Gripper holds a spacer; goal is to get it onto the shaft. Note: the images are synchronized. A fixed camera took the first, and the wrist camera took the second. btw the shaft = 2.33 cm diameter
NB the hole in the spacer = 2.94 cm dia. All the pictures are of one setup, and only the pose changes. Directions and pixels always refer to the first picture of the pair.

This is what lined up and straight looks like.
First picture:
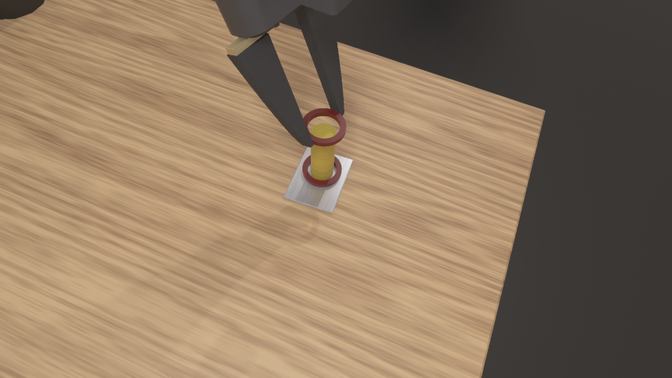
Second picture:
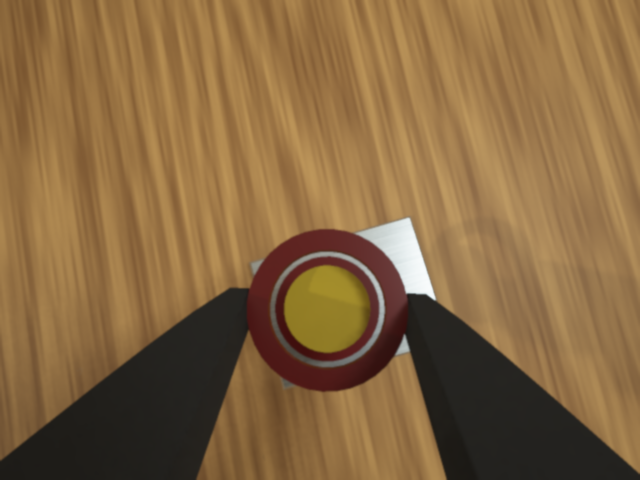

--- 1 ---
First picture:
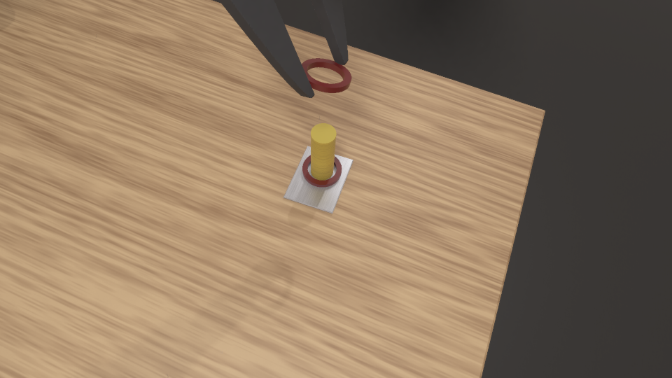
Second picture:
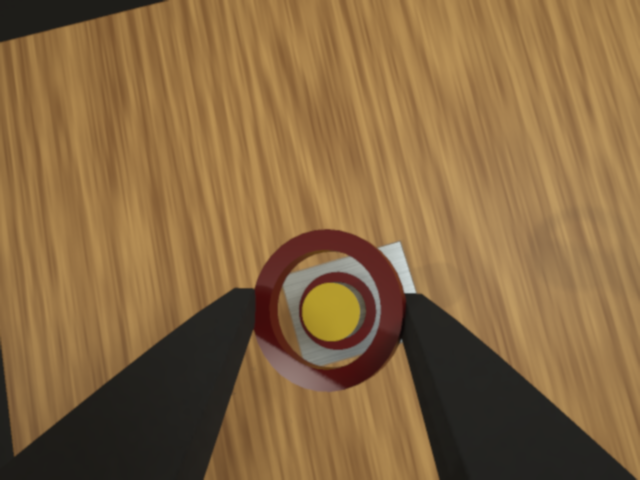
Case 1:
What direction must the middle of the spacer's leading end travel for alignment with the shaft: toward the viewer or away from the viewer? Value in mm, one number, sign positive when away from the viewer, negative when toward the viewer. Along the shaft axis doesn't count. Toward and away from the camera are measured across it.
4.1
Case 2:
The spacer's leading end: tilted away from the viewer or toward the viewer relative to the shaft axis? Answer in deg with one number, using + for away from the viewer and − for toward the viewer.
-13.6
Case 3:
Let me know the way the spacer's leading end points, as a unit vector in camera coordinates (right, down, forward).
[-0.21, 0.69, 0.69]
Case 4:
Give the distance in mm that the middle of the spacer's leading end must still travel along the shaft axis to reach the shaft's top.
73.5 mm

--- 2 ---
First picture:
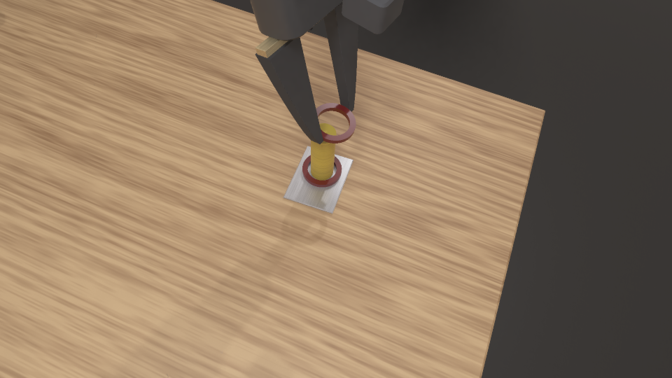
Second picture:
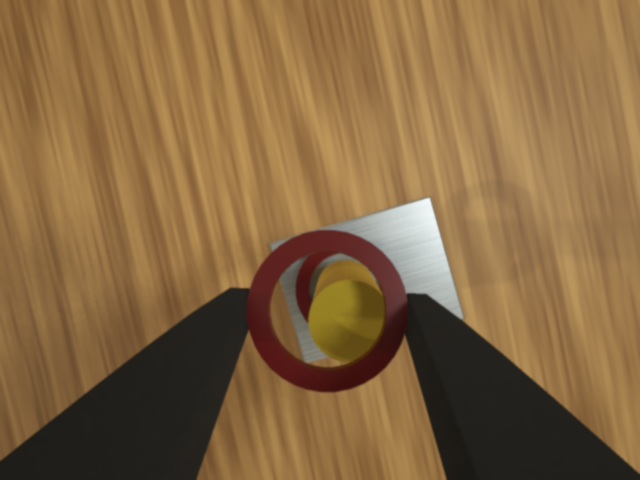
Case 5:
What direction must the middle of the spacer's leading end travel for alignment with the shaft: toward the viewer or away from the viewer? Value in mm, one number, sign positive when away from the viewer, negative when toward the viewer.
-2.1
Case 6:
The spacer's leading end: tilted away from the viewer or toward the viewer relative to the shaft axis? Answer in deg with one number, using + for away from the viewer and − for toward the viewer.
4.4
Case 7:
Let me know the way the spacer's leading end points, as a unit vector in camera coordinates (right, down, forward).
[-0.15, 0.44, 0.88]
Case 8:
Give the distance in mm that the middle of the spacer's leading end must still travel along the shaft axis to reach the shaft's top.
10.4 mm

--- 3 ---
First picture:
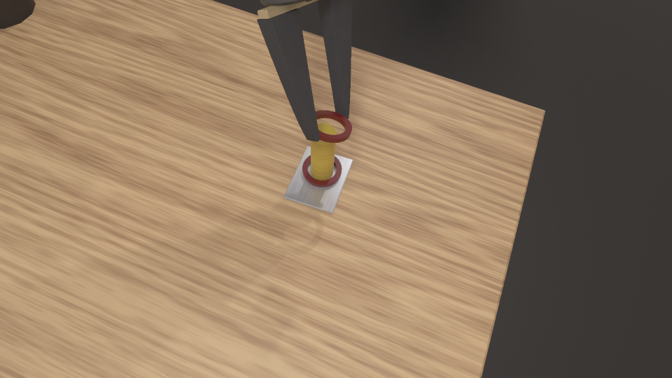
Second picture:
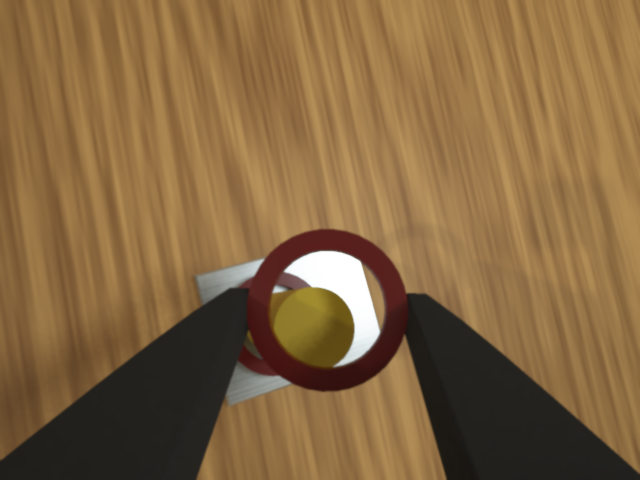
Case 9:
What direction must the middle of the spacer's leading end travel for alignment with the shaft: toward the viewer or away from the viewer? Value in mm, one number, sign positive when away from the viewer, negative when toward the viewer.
3.1
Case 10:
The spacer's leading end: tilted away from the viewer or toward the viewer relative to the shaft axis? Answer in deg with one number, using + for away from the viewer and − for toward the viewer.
-14.0
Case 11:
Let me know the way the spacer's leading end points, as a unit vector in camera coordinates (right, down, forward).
[-0.21, 0.69, 0.69]
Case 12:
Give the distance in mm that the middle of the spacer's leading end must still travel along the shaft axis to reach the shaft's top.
11.2 mm

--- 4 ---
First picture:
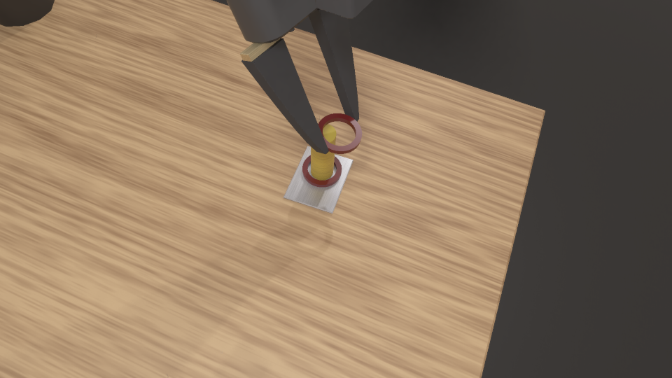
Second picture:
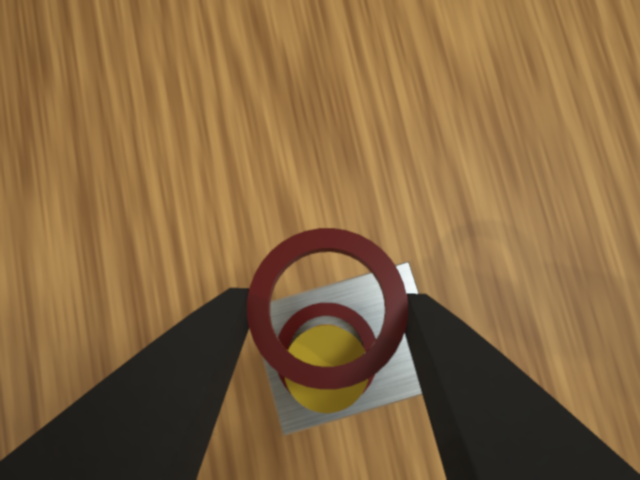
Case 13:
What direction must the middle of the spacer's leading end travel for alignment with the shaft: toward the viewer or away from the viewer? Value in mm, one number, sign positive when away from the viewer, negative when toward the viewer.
8.9
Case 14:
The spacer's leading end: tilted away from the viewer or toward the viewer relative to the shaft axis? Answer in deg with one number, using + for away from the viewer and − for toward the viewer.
3.0
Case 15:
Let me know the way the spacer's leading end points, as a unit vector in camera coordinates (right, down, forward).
[-0.12, 0.47, 0.88]
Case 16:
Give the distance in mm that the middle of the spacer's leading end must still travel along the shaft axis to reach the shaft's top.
10.2 mm

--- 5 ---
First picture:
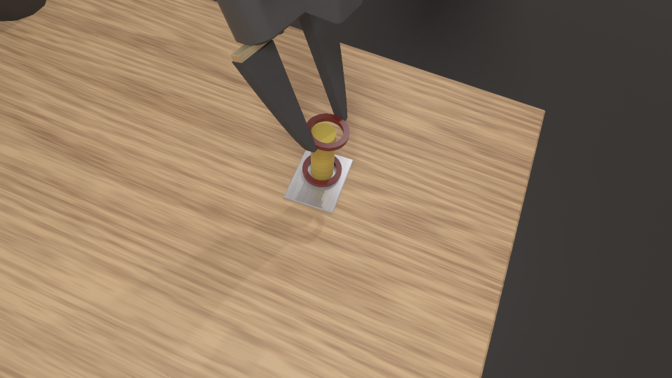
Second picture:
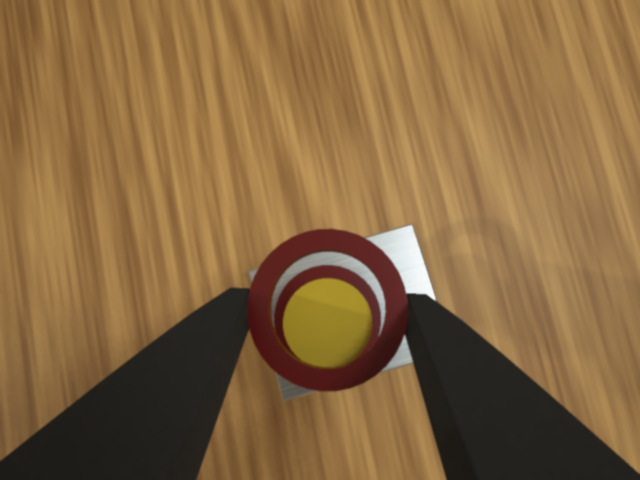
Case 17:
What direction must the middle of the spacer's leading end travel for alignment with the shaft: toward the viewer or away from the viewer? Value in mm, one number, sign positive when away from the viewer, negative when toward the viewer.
2.1
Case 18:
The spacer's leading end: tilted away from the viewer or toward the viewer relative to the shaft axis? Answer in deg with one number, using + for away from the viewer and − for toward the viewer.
-1.9
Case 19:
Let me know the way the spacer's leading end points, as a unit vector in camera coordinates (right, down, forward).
[-0.09, 0.54, 0.83]
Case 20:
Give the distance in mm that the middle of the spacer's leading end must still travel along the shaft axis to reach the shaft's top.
2.1 mm
